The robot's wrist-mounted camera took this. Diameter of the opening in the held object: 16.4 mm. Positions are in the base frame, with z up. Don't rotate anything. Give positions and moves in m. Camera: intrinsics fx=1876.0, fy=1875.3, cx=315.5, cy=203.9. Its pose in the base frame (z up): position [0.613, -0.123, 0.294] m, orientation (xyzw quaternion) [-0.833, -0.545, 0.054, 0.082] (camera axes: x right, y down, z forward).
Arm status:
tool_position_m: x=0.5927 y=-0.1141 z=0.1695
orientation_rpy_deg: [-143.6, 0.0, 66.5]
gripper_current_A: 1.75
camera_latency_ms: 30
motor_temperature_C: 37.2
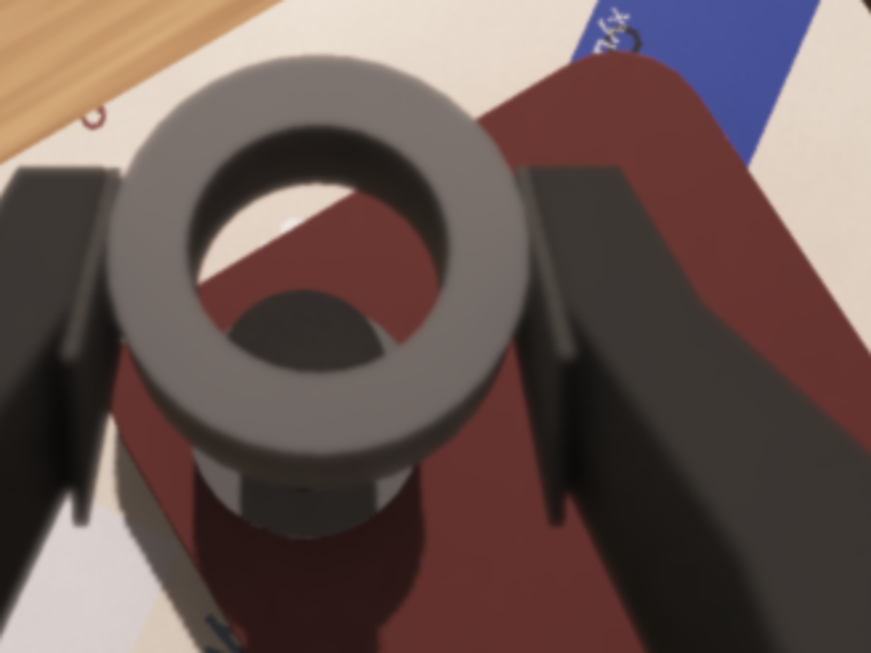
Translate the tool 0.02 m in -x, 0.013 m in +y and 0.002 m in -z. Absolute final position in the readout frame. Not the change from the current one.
x=0.5727 y=-0.1011 z=0.1675
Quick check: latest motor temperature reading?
37.2 C
